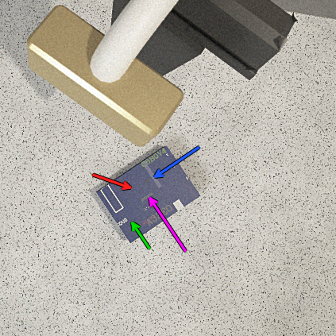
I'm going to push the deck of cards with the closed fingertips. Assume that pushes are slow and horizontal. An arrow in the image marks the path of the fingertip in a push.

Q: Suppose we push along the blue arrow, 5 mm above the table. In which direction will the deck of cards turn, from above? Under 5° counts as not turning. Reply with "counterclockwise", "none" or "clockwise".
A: counterclockwise
